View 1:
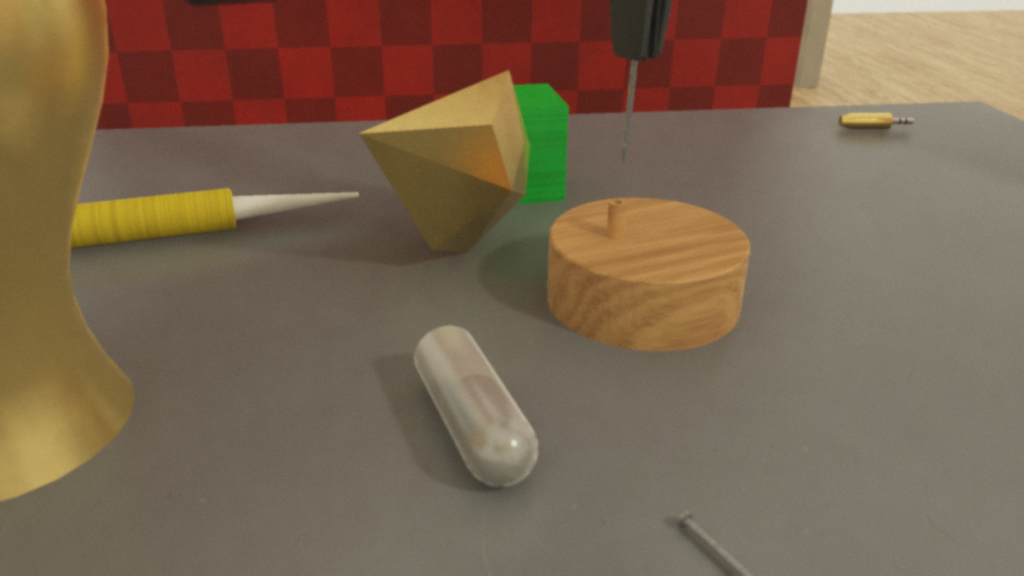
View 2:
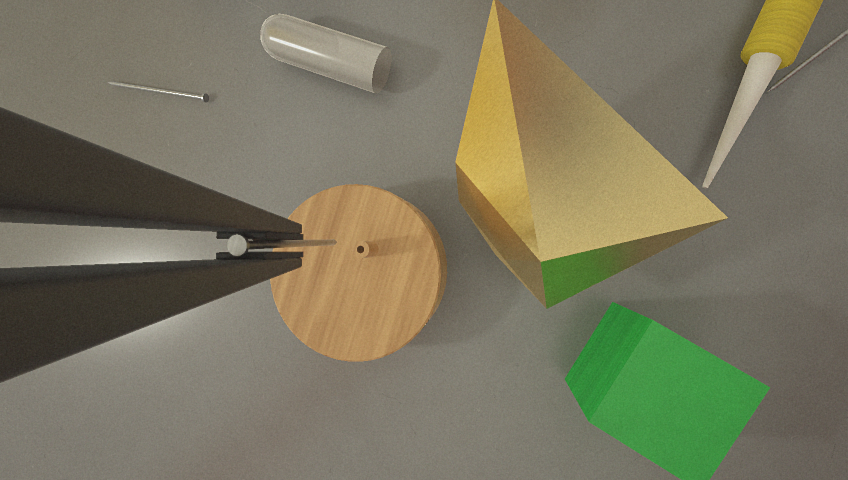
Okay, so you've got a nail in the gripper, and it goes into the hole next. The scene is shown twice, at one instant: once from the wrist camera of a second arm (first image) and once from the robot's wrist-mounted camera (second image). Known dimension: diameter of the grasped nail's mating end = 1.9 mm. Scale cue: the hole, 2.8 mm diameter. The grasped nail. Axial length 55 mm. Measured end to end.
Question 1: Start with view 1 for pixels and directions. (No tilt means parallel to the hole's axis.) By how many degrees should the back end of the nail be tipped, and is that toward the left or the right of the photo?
2°, toward the left.
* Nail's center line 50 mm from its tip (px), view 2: [250, 244]
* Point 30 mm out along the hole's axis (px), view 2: [329, 250]
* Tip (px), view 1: [623, 164]
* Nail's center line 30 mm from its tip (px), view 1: [633, 73]
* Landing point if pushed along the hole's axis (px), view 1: [620, 206]
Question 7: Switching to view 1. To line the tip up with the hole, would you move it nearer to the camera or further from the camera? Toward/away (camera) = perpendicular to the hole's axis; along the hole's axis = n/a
Further
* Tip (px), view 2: [336, 242]
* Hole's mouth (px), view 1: [617, 202]
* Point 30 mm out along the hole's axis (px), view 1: [624, 116]
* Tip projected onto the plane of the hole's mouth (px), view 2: [351, 242]
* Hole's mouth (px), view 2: [360, 249]
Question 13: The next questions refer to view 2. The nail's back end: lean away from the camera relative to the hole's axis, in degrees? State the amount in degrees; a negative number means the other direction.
1
